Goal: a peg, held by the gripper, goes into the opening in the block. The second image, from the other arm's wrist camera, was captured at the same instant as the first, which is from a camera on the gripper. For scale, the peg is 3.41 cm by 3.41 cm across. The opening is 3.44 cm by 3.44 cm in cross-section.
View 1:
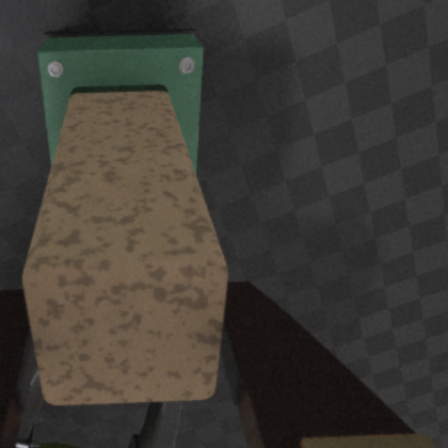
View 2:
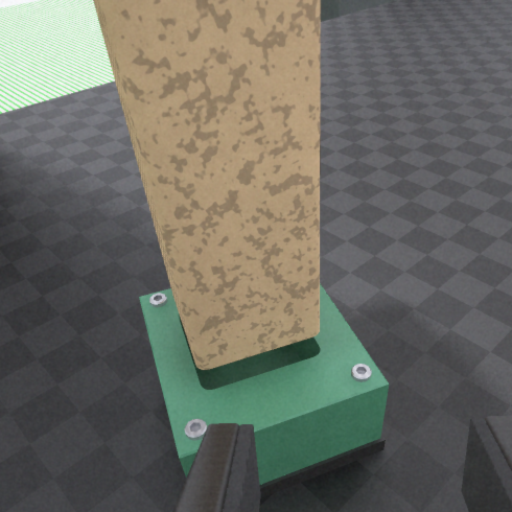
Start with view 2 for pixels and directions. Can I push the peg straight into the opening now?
Yes. It's lined up and straight, so guide it straight in.

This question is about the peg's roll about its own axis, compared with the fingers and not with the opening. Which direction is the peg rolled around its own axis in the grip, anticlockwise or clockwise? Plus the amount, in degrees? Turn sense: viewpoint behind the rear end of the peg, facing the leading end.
0 deg

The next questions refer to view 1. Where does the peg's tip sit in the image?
(120, 141)

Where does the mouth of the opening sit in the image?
(120, 133)

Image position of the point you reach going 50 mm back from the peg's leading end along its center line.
(123, 207)

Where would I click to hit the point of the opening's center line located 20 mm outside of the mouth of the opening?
(121, 154)

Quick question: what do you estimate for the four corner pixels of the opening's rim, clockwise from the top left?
(69, 86), (168, 84), (166, 175), (77, 178)

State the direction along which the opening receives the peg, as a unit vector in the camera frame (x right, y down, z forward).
[-0.03, -0.55, 0.83]

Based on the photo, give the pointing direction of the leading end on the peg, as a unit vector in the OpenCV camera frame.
[-0.03, -0.55, 0.83]

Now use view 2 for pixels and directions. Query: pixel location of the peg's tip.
(243, 311)

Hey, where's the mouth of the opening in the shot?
(246, 331)

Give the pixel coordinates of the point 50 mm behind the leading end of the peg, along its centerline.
(218, 139)

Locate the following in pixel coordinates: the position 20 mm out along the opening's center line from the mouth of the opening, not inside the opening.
(238, 278)

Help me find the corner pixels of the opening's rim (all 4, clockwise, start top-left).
(176, 310), (280, 281), (323, 353), (203, 392)

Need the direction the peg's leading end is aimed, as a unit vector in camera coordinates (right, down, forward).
[0.02, 0.73, 0.69]

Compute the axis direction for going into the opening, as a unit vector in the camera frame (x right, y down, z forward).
[0.02, 0.73, 0.69]

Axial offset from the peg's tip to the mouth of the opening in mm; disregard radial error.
8 mm

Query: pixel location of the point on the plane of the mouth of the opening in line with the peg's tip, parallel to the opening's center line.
(246, 331)

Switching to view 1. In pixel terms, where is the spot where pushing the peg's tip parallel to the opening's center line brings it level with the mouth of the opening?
(120, 133)

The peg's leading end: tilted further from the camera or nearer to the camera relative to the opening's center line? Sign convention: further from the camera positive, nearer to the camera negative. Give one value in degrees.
0
